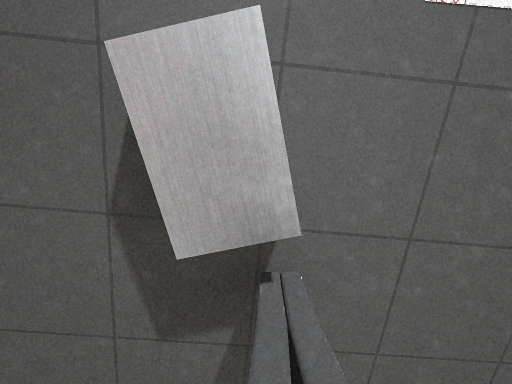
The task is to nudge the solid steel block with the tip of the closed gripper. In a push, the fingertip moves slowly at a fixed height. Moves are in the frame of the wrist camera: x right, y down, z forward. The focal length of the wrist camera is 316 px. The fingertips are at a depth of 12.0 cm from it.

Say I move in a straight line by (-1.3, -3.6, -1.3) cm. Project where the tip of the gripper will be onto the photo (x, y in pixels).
(245, 200)

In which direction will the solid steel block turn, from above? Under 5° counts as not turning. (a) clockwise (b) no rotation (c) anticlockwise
b
